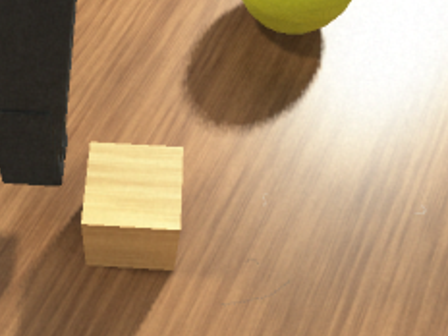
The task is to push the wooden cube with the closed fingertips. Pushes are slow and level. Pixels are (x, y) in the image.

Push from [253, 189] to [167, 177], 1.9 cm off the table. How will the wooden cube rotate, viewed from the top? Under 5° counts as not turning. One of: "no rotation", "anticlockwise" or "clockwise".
anticlockwise
